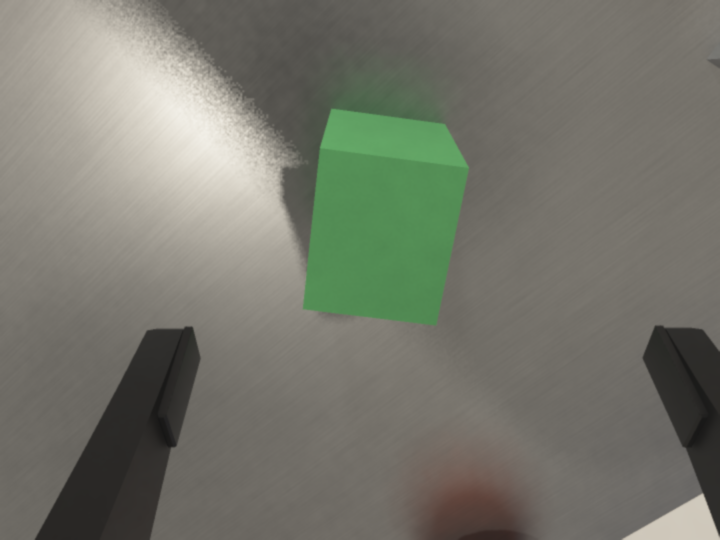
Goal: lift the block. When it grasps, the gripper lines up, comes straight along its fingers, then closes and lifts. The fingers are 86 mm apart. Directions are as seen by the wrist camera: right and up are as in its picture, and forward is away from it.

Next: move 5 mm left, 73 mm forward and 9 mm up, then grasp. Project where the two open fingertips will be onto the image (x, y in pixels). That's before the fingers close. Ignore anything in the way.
[241, 284] and [522, 284]

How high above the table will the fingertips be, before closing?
21 mm

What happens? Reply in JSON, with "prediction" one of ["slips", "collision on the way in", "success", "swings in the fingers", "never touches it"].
{"prediction": "slips"}

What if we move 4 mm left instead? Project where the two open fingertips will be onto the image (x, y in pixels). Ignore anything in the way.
[175, 341] and [625, 341]

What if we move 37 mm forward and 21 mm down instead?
[235, 409] and [579, 409]

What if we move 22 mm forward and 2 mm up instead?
[222, 321] and [602, 320]

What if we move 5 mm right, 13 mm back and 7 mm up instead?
[208, 310] and [712, 308]
